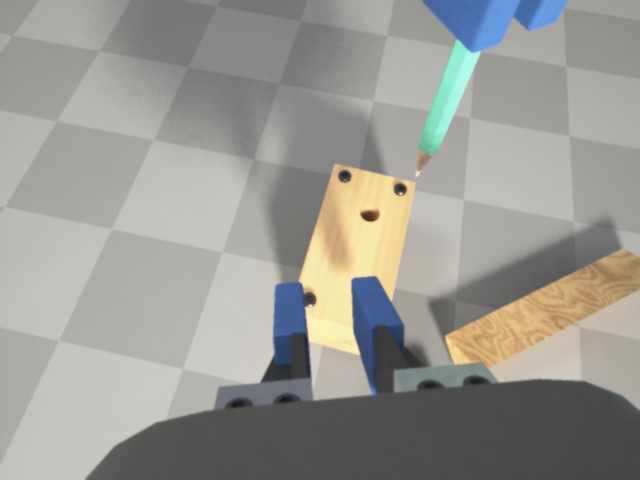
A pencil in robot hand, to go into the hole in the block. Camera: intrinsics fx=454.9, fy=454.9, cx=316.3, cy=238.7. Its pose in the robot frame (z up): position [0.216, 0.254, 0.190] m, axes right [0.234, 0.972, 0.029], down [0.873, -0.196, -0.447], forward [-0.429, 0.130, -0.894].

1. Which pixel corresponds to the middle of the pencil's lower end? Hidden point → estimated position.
(416, 175)
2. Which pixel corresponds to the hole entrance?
(369, 213)
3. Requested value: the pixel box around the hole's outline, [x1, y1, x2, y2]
[360, 204, 379, 222]
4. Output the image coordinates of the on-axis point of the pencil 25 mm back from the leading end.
(434, 129)
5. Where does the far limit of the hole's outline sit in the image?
(372, 205)
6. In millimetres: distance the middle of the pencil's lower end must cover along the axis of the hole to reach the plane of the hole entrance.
21.4 mm
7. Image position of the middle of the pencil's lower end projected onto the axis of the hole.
(378, 183)
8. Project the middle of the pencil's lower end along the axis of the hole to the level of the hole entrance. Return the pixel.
(404, 206)
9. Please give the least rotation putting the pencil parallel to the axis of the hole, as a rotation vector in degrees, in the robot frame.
[0, 0, 0]
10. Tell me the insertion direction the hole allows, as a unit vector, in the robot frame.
[0.00, 0.00, -1.00]
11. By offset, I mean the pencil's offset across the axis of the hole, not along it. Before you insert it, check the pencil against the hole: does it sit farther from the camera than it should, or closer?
Farther
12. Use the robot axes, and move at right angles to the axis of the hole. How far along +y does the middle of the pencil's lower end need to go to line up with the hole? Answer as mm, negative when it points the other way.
-14.3
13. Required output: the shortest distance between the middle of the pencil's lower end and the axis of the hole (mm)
14.3
